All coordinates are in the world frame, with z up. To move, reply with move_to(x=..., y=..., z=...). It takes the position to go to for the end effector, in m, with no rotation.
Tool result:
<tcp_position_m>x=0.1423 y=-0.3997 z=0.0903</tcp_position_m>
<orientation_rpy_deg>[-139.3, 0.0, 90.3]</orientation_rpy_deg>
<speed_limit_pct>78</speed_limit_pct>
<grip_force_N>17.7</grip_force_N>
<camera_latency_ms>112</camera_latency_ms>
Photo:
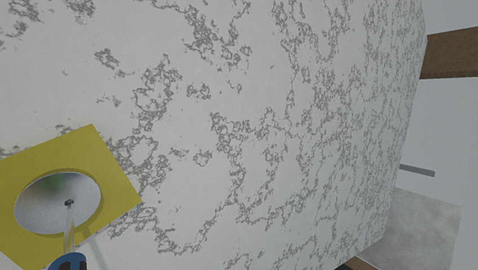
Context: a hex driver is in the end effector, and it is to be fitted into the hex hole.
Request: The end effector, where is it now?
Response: x=0.1423 y=-0.3997 z=0.0903
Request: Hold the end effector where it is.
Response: move_to(x=0.1423, y=-0.3997, z=0.0903)
